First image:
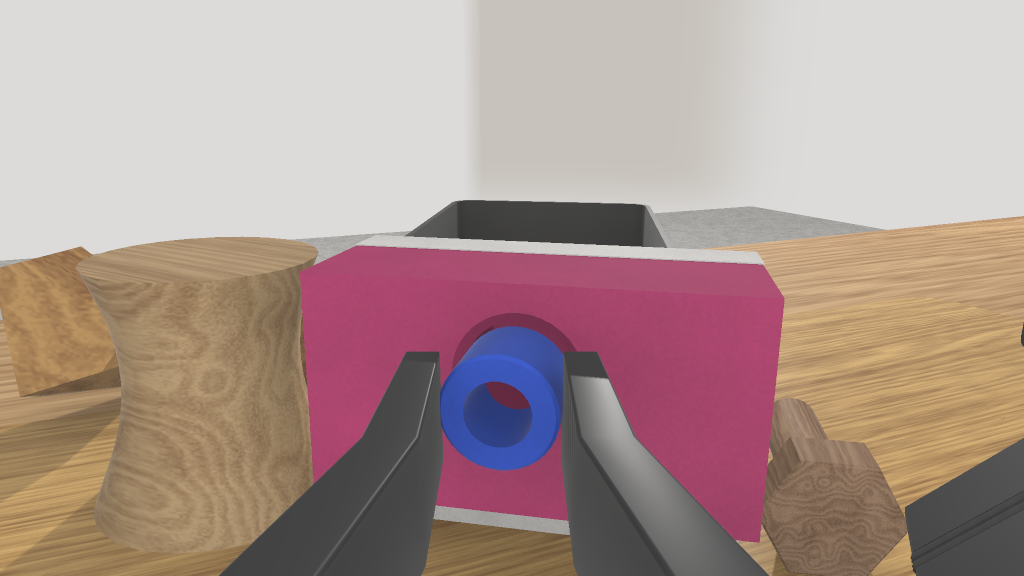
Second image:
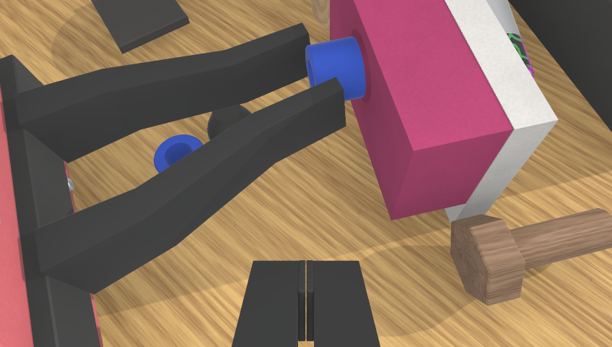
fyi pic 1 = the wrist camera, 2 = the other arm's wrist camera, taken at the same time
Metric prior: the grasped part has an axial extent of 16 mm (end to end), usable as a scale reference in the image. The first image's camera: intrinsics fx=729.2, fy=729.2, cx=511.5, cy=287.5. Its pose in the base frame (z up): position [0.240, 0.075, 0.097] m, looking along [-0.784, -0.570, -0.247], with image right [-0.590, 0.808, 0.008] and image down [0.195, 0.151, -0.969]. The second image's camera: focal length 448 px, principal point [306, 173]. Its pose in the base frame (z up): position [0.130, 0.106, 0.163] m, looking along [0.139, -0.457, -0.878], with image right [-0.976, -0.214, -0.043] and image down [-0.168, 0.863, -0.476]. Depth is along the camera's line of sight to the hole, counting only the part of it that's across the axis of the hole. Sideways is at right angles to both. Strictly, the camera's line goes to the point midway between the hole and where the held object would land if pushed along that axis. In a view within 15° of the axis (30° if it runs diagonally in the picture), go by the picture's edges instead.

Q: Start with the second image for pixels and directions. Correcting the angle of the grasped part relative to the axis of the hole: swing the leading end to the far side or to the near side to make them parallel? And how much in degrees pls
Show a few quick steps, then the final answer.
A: Leading end at [357, 67]
10 mm back along its center line: [327, 73]
If it were straight, that would be at [327, 73]
The difference has a component of 0.0 px to the far side
At about 0.48 px/mm, that's 0.0 / 0.48 = 0.0 mm
Its tail end leans asin(0.0 / 10) = 0° that way
So: 0 degrees
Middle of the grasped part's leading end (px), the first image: [515, 379]
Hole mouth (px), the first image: [516, 377]
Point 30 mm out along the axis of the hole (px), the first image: [477, 452]
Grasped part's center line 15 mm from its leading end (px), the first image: [498, 413]
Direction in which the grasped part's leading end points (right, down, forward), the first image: [0.19, -0.24, 0.95]
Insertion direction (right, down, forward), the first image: [0.19, -0.24, 0.95]
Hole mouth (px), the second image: [360, 66]
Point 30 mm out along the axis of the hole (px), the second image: [271, 84]
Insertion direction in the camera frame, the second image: [0.98, -0.21, 0.07]
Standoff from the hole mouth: 1.1 mm
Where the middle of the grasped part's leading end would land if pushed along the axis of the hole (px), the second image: [360, 66]
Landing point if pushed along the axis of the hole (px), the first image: [516, 377]
